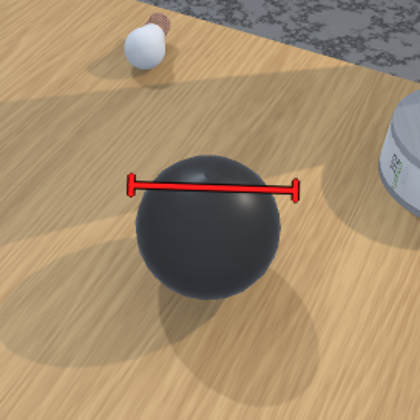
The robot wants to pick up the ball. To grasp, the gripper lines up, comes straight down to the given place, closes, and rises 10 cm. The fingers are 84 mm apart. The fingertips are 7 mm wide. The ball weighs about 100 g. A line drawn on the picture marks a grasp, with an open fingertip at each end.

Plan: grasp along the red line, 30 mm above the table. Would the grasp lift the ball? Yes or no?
No
